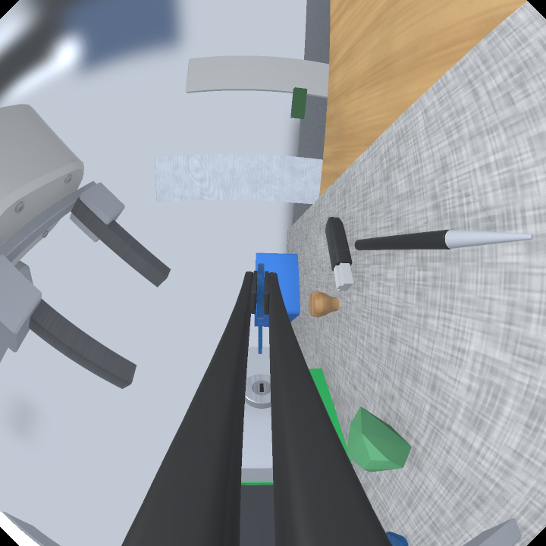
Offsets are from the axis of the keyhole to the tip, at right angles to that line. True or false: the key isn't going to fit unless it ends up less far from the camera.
False
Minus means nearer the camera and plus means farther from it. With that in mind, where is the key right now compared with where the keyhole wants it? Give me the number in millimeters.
-3 mm
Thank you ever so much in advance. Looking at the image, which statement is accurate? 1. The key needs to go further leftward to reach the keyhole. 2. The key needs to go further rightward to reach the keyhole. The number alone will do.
2
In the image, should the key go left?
No
